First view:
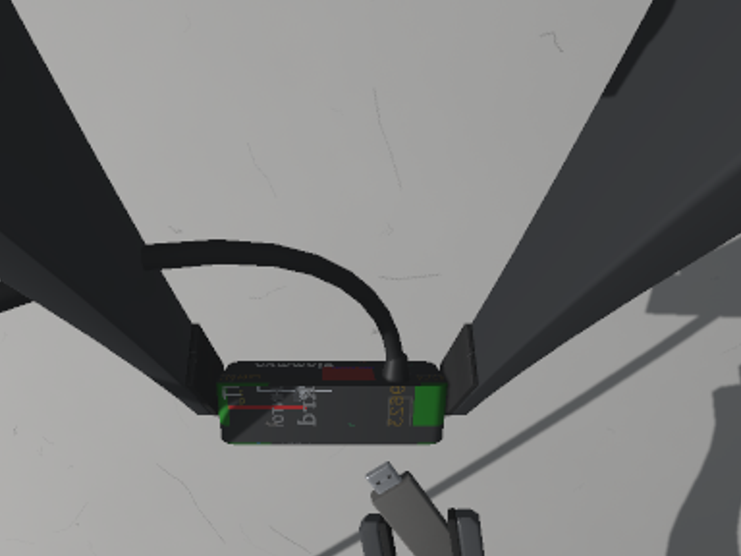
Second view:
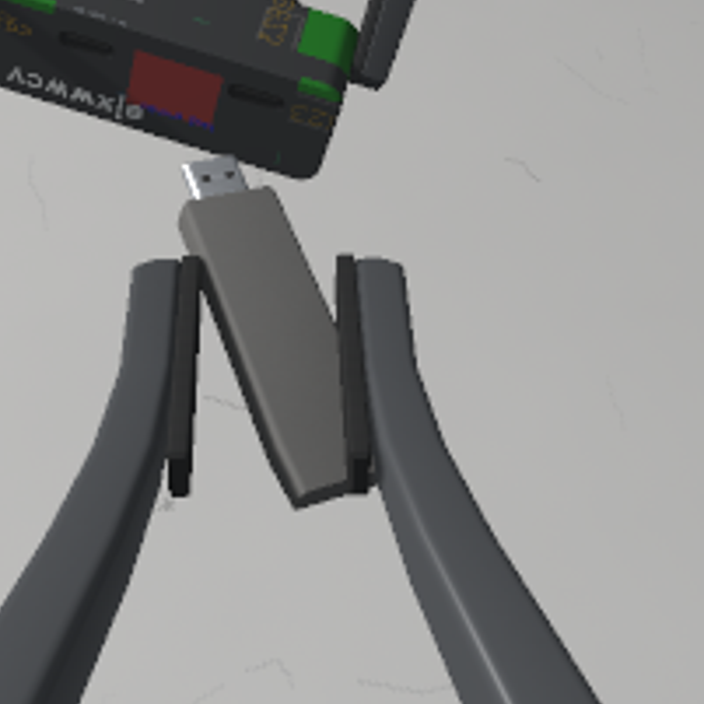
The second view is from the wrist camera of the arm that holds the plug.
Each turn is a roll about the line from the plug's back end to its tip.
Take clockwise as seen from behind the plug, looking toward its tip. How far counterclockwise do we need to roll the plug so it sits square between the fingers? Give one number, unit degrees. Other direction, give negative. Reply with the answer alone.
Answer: 14
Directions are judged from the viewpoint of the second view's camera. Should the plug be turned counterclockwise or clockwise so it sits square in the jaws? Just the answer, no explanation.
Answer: Counterclockwise
